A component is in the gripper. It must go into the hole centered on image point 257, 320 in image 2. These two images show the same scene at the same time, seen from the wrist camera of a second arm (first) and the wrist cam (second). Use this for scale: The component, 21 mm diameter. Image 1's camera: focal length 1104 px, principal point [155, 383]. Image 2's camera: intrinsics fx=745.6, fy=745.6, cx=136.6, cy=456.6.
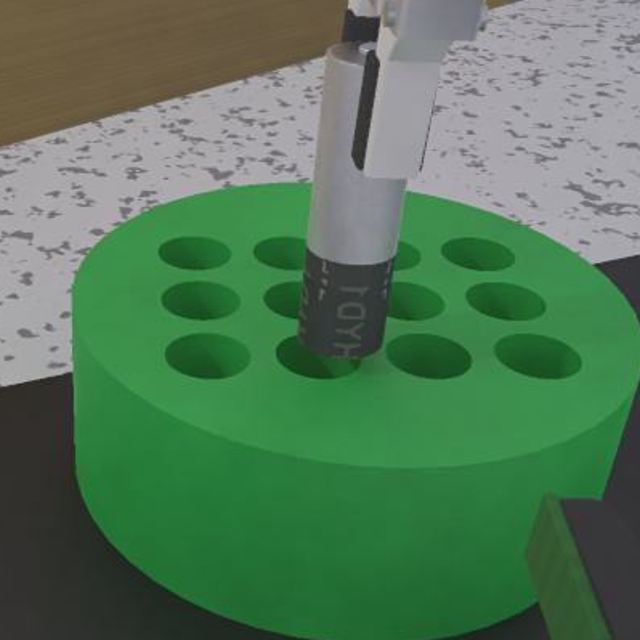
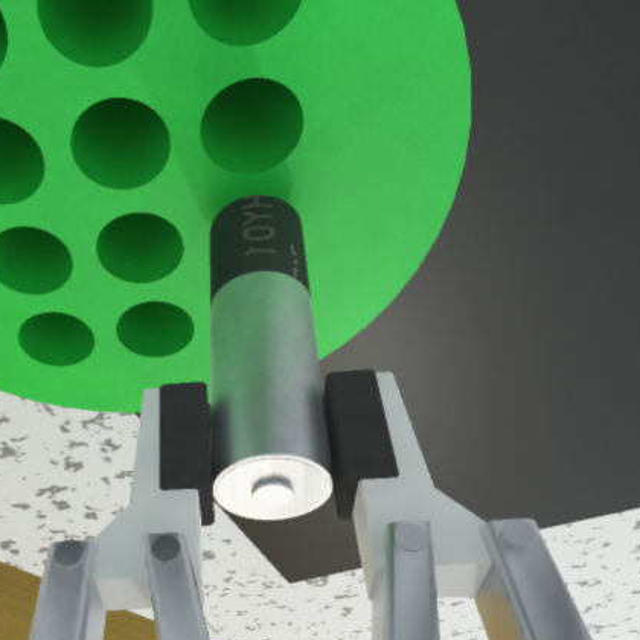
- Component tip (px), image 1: [339, 338]
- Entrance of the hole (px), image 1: [207, 355]
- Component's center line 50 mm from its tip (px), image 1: [364, 143]
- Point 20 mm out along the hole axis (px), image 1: [211, 284]
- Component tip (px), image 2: [255, 233]
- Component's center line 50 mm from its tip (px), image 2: [266, 402]
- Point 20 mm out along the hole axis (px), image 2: [263, 376]
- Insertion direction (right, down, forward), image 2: [0.02, -0.81, 0.58]
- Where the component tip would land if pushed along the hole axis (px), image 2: [253, 219]
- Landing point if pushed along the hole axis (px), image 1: [337, 355]
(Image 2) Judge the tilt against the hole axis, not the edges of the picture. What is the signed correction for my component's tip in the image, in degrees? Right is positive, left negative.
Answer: -2°
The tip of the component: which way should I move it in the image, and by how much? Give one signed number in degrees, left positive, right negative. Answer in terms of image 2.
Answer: 2°
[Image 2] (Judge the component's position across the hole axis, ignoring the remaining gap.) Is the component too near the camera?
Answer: Yes
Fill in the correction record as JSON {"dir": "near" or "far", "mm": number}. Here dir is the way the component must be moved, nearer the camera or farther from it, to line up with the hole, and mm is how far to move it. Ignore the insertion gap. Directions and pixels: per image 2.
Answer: {"dir": "far", "mm": 32.4}
